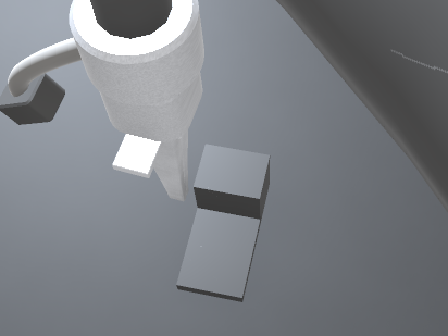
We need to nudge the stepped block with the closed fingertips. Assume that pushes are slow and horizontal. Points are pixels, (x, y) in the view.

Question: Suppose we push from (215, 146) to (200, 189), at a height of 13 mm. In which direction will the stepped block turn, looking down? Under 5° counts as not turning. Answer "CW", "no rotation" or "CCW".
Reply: CCW
